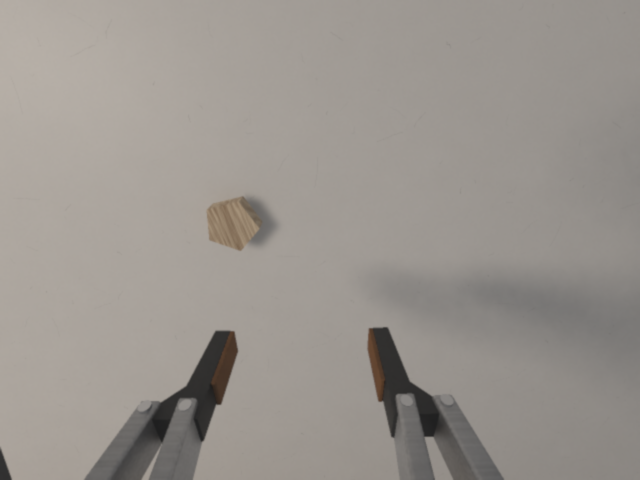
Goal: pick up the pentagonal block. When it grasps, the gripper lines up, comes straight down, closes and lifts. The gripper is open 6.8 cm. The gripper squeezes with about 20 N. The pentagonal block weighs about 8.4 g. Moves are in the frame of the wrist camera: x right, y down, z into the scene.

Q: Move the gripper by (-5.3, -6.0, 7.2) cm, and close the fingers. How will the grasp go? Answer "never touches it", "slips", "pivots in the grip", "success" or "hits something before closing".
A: success

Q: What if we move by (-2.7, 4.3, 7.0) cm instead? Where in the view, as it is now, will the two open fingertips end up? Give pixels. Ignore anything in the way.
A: (228, 365) and (317, 363)

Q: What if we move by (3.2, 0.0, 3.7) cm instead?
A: (302, 321) and (407, 318)

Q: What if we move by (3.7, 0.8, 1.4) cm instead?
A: (308, 346) and (428, 343)

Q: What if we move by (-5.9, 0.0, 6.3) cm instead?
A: (181, 310) and (274, 308)

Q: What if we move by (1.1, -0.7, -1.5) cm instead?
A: (251, 336) and (397, 333)

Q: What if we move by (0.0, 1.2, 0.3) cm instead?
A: (238, 361) and (366, 358)

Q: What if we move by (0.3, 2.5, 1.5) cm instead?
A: (249, 374) and (368, 372)

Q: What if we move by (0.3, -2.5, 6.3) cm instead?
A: (264, 276) and (357, 274)
